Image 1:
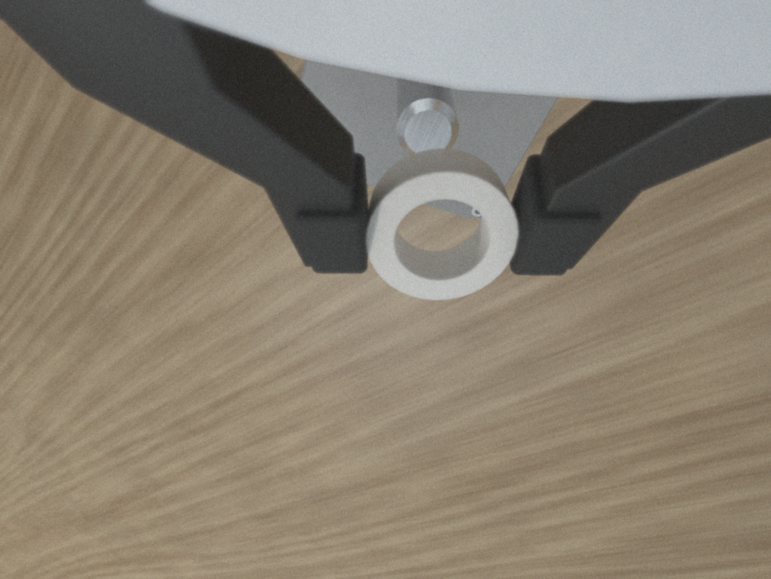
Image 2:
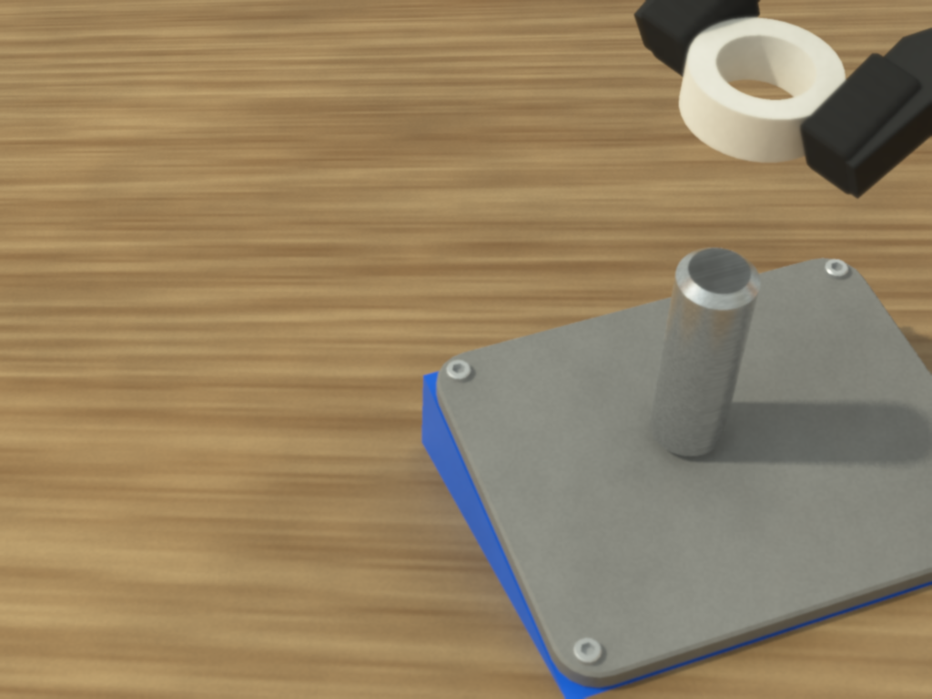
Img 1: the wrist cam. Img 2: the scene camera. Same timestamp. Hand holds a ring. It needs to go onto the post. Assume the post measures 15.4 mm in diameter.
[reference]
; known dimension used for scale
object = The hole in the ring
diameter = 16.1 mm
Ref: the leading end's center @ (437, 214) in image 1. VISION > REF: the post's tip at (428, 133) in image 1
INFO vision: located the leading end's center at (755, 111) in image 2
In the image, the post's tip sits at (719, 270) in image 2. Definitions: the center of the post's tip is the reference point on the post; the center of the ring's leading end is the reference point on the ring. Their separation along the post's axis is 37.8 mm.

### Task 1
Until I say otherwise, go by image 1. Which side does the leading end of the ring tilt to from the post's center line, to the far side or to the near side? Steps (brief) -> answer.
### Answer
If it were straight, the ring would be seen about 32° from end-on
It's seen about 30° from end-on
Its tail end leans 32 - 30 = 2° to the near side, so its leading end points to the far side
So: Far side

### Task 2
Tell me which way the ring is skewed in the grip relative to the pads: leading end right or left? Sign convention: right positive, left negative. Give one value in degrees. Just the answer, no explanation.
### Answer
0

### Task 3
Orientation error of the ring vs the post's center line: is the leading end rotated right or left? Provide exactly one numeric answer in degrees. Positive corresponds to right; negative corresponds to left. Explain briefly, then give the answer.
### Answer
Leading end at (437, 214)
10 mm back along its center line: (442, 244)
If it were straight, that would be at (441, 246)
The difference has a component of 0.8 px right
At about 6.07 px/mm, that's 0.8 / 6.07 = 0.1 mm
Its tail end leans asin(0.1 / 10) = 1° that way, so its leading end points left
So: -1

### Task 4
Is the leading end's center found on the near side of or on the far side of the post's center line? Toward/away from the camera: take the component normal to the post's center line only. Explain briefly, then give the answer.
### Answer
Image 1: leading end at (437, 214), post at (428, 133)
Image 2: leading end at (755, 111), post at (719, 270)
Let g be the gap along the axis, d the offset away from image 1's camera, and s the offset to the right in image 1
s ≈ 0.0 mm
In image 1 it looks 14.1 mm out along the axis: 0.39 g + 0.92 d = 14.1
In image 2 it looks 26.6 mm out along the axis: 0.69 g - 0.65 d - 0.31 s = 26.6
Solving: g = 37.9 mm, d = -0.7 mm
So: Near side
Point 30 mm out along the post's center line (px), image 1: (435, 196)
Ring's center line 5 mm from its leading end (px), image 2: (761, 87)
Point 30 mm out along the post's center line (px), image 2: (745, 149)
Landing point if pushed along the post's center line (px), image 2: (722, 268)
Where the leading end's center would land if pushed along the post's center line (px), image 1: (427, 130)
